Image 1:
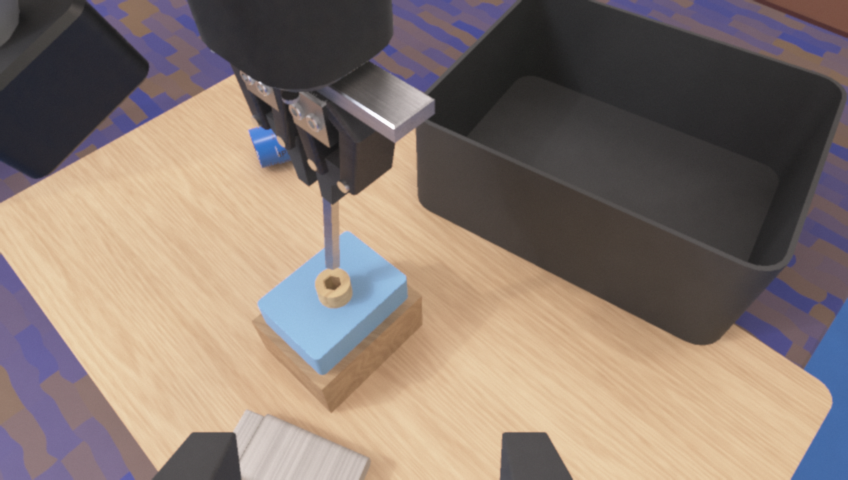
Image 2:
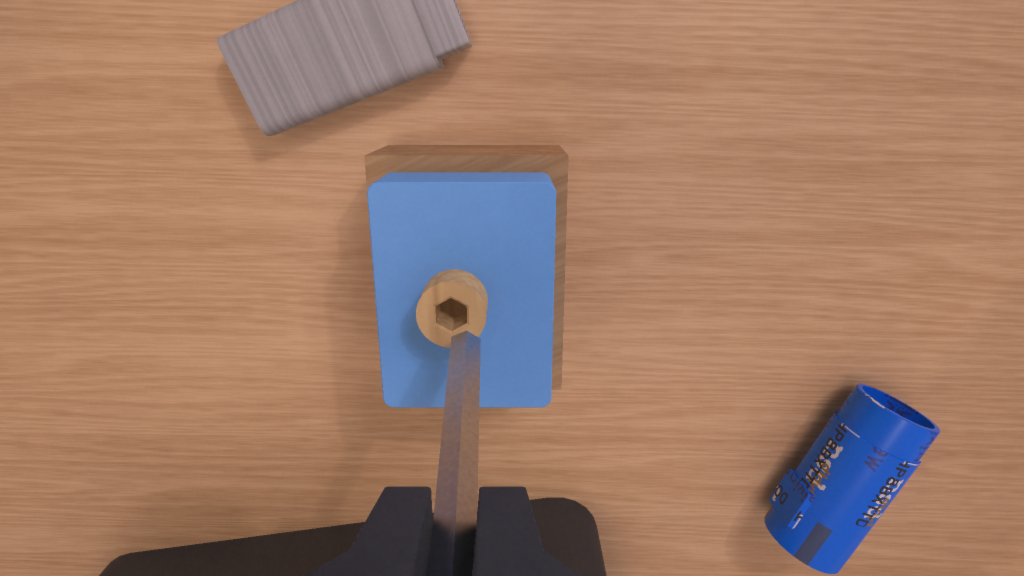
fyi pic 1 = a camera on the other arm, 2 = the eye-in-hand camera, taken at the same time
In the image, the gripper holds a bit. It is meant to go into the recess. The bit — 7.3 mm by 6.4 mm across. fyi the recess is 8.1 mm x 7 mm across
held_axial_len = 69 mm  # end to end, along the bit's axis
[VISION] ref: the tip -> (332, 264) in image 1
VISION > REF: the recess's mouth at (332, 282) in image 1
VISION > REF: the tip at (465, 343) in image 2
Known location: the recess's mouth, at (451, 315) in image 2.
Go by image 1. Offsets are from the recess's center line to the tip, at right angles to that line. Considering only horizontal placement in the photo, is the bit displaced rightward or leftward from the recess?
It's displaced rightward.
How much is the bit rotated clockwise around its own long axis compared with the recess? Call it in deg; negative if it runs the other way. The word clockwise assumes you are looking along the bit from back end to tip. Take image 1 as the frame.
7
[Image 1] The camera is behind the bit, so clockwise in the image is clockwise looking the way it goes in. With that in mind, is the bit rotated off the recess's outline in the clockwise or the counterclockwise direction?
It's rotated off in the clockwise direction.
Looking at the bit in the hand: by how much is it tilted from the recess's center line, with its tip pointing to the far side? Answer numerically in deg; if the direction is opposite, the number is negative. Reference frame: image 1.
-7
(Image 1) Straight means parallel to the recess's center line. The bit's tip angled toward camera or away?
toward
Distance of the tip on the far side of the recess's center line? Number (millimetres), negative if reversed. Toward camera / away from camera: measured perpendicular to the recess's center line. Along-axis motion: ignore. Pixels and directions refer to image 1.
5.2
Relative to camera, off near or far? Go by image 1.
Far
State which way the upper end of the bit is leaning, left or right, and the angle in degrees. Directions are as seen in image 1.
Right, 8 degrees
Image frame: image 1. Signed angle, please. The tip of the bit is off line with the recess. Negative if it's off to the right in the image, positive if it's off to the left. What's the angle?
8°
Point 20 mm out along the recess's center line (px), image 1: (325, 257)
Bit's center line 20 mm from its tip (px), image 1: (331, 232)
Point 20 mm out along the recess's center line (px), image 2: (440, 353)
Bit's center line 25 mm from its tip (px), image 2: (460, 422)
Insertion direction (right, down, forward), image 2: [0.00, -0.32, 0.95]
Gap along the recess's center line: 5.9 mm
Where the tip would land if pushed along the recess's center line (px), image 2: (467, 332)
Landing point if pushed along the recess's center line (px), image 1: (334, 272)
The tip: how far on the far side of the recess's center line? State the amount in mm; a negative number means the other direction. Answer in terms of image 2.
3.3
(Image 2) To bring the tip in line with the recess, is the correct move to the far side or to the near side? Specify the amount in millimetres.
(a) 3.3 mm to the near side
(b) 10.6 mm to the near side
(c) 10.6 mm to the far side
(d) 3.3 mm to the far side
a
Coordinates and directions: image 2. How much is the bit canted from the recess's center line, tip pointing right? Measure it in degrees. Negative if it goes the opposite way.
-4
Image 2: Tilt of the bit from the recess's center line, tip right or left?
Left
